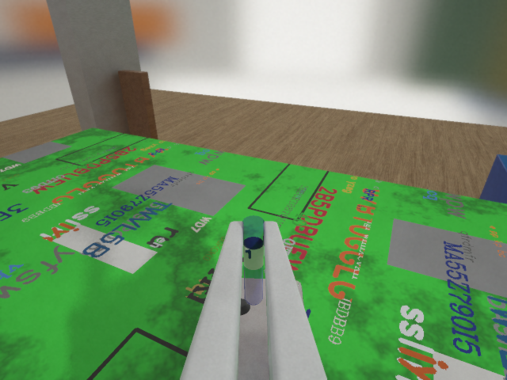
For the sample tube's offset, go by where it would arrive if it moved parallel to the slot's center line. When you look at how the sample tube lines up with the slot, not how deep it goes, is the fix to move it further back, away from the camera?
Yes
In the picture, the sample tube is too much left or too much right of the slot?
Too much right
